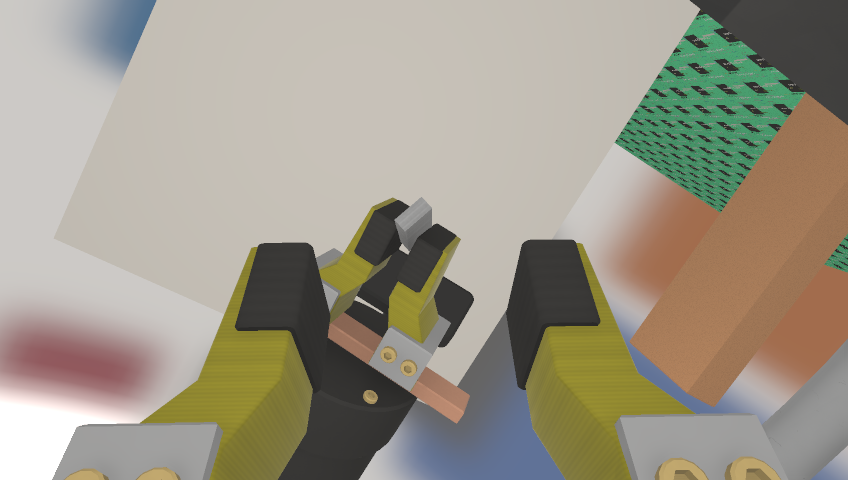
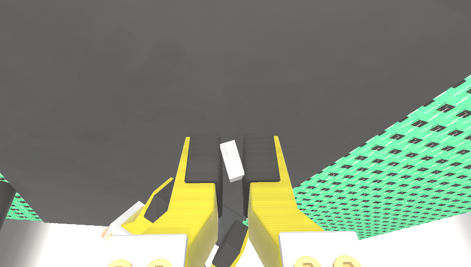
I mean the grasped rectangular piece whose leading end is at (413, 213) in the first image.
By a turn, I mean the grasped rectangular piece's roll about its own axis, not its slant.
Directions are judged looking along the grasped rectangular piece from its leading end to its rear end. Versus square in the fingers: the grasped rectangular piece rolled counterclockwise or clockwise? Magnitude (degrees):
16 deg clockwise
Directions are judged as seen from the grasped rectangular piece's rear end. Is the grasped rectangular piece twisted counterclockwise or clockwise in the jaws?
Counterclockwise
